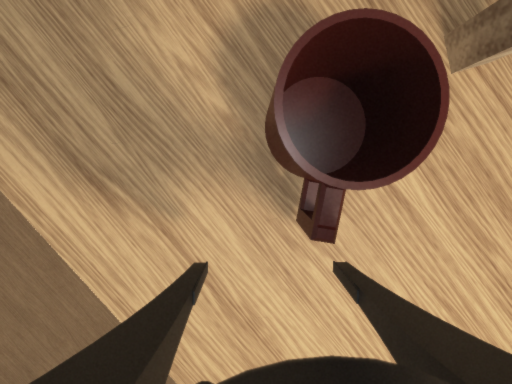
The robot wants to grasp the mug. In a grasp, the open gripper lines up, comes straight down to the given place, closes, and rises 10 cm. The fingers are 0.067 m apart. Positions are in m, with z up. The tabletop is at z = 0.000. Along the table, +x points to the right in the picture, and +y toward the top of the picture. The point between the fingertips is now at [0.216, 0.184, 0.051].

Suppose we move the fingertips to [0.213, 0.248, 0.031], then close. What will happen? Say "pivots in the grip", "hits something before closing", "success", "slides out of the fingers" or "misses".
success

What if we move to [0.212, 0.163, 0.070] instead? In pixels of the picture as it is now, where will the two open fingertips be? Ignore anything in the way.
[193, 327] and [335, 326]

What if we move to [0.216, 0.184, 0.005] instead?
[218, 242] and [313, 241]

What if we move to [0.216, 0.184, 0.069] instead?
[201, 281] and [344, 280]
